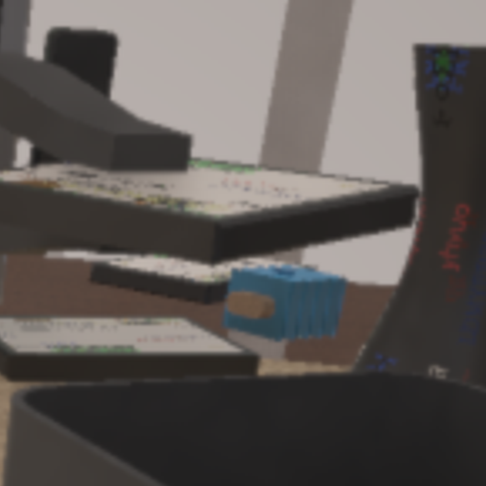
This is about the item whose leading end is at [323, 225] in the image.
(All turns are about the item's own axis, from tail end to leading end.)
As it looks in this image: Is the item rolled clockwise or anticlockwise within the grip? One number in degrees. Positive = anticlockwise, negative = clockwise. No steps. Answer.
4
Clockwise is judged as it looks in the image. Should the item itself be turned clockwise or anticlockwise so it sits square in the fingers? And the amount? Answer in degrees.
clockwise, 4 deg
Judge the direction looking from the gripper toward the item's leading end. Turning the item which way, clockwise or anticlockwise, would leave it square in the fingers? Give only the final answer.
anticlockwise
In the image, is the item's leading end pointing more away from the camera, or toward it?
toward
